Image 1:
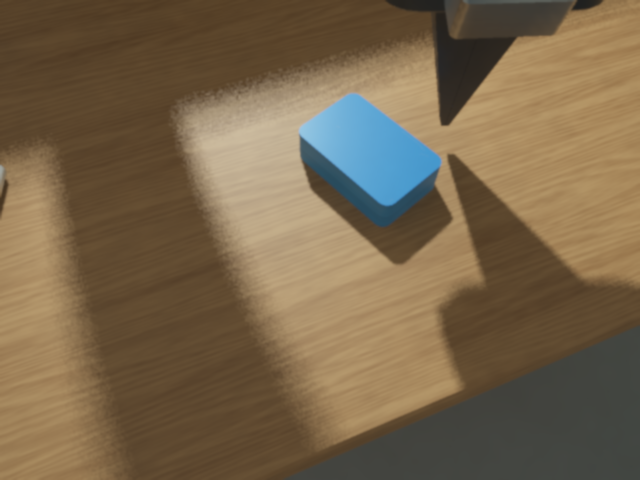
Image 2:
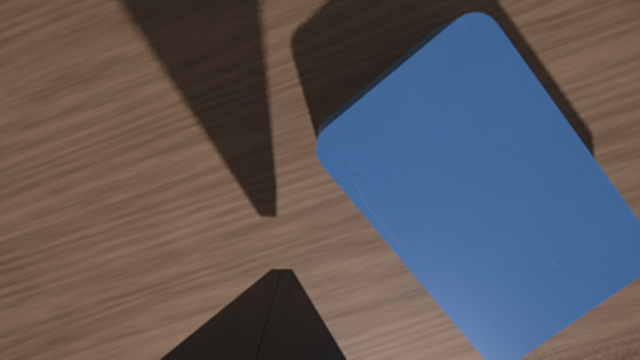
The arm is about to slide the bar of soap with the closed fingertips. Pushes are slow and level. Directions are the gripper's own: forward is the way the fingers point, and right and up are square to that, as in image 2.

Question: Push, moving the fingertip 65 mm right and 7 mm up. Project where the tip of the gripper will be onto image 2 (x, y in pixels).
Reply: [512, 263]

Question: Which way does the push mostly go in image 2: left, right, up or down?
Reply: right

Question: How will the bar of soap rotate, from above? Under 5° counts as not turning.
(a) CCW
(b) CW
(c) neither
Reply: a

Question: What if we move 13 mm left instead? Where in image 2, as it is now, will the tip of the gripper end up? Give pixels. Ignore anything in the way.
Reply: [238, 277]

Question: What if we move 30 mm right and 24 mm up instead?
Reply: [392, 199]
